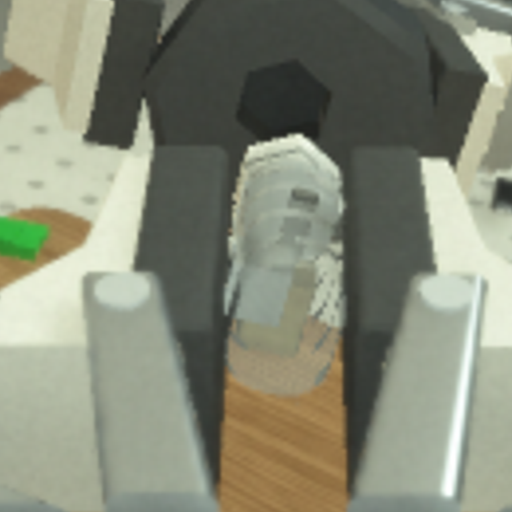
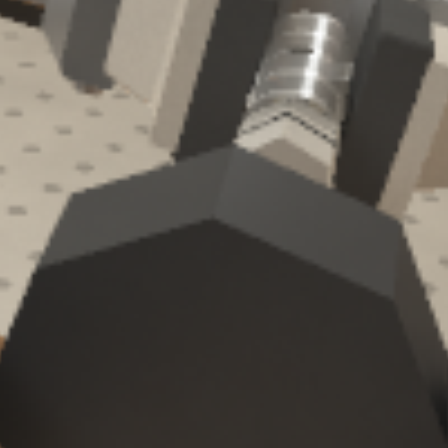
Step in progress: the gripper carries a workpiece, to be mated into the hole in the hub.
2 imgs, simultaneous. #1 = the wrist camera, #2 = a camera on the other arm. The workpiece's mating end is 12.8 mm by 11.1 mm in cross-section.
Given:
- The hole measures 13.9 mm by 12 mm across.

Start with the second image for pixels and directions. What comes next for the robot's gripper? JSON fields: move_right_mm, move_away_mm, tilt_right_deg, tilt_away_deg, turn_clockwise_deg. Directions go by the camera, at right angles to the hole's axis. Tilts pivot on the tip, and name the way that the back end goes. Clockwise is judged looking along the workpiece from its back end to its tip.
{"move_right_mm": 0.4, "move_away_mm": 0.5, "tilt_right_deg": 0, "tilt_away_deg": 0, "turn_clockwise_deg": 0}
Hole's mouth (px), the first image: x=283, y=105
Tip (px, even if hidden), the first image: x=286, y=180
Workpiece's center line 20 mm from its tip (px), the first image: x=286, y=257
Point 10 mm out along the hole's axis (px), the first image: x=283, y=133
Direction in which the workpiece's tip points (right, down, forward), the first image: [-0.03, -0.44, 0.90]
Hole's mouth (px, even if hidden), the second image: x=253, y=315
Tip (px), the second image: x=279, y=186
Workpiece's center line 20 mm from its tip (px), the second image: x=297, y=113
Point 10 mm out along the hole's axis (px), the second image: x=265, y=264
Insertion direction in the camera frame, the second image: [-0.13, 0.57, -0.81]
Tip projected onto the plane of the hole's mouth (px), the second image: x=250, y=309
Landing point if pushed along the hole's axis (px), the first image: x=287, y=102
